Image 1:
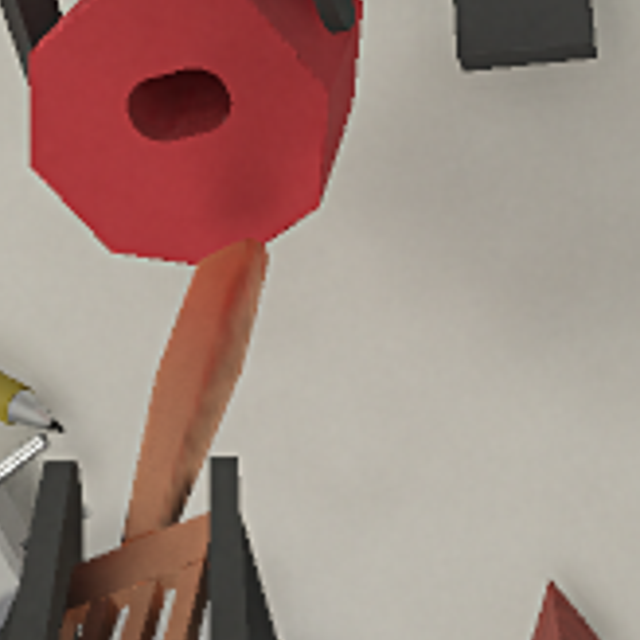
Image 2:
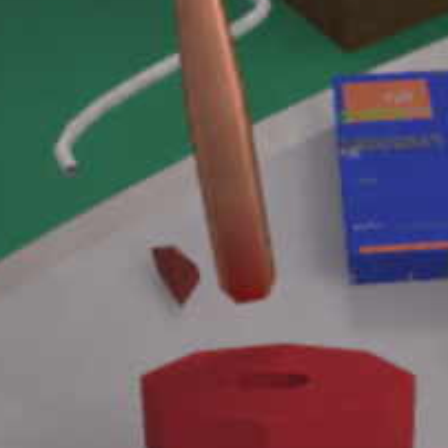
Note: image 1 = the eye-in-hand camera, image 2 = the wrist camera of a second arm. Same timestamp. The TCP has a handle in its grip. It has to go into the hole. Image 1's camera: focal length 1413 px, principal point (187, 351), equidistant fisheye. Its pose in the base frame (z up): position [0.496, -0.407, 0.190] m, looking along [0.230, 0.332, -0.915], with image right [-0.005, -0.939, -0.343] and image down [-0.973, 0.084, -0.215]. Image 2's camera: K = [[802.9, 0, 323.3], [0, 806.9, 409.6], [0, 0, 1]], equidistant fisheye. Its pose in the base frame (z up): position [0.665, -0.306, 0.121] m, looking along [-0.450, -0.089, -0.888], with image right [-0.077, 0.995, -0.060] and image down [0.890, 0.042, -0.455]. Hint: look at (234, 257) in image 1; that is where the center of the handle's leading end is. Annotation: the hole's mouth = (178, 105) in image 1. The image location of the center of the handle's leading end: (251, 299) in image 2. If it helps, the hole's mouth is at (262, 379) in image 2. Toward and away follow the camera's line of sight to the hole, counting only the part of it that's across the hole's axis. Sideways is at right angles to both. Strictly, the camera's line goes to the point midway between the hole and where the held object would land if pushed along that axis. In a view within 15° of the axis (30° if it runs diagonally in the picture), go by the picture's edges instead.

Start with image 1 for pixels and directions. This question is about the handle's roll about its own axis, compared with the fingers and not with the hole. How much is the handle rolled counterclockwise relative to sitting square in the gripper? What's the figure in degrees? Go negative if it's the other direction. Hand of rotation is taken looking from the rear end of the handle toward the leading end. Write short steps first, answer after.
Across its leading end, its midline runs from (214, 267) to (255, 247)
Square in the fingers, that would run from (211, 257) to (257, 257)
So it's rolled about 27° counterclockwise
Final answer: +27
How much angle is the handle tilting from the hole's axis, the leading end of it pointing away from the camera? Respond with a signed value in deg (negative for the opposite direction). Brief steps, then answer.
If it were straight, the handle would be seen about 31° from end-on
It's seen about 20° from end-on
Its rear end leans 31 - 20 = 11° closer to the camera, so its leading end points farther from the camera
Final answer: +11
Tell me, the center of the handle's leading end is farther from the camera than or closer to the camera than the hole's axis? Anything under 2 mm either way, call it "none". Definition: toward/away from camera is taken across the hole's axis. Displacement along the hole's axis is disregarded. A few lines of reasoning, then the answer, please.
Image 1: leading end at (234, 257), hole at (178, 105)
Image 2: leading end at (251, 299), hole at (262, 379)
Let g be the gap along the axis, d the offset away from image 1's camera, and s the offset to the right in image 1
s ≈ 19.6 mm
In image 1 it looks 16.8 mm out along the axis: 0.45 g + 0.89 d - 0.08 s = 16.8
In image 2 it looks 17.8 mm out along the axis: 0.96 g + 0.18 d + 0.2 s = 17.8
Solving: g = 11.7 mm, d = 14.7 mm
Final answer: Farther
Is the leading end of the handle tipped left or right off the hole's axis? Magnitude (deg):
Left, 1 degree
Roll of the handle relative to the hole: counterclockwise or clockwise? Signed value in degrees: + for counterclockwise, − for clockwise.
+10
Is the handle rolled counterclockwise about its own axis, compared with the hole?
Yes
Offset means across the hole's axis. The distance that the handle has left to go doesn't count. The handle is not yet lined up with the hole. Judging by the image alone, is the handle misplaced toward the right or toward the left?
Toward the right
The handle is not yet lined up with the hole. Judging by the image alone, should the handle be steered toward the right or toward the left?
Toward the left
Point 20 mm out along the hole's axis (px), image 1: (148, 155)
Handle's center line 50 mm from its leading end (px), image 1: (195, 382)
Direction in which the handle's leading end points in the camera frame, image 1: [0.13, -0.40, 0.91]
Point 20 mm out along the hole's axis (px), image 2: (260, 277)
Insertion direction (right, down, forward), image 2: [0.00, 0.95, 0.31]
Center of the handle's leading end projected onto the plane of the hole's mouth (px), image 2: (252, 350)
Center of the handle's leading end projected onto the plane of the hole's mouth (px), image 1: (247, 225)
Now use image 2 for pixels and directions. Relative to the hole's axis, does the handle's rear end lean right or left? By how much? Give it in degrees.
Left, 9 degrees
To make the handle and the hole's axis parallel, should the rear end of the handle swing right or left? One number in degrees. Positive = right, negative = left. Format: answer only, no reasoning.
+9
